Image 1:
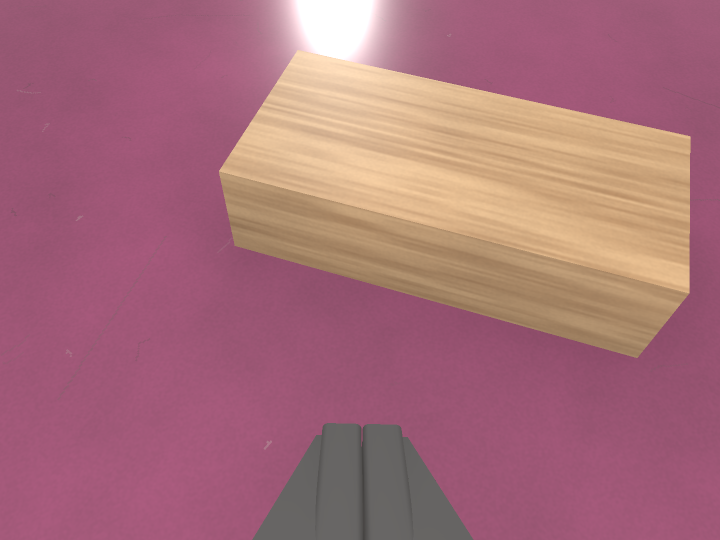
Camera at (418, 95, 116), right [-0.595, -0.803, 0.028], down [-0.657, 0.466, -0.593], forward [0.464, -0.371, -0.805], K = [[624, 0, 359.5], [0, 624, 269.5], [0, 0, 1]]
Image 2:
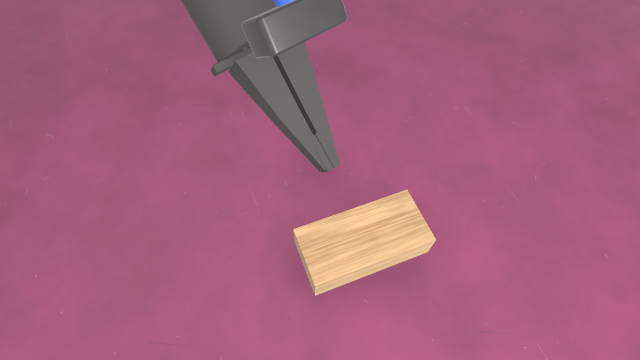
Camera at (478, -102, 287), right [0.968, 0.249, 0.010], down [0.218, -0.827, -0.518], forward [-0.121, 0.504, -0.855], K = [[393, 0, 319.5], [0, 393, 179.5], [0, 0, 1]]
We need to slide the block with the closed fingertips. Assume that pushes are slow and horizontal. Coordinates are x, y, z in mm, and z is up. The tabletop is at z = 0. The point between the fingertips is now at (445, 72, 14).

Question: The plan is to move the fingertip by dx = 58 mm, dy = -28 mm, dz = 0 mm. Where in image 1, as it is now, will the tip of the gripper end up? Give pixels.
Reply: (308, 185)

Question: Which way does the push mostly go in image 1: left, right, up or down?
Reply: up

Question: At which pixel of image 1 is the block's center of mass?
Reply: (455, 192)

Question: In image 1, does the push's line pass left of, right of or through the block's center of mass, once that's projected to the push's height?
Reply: Left of it

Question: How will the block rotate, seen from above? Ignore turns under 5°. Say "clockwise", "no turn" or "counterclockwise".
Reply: clockwise
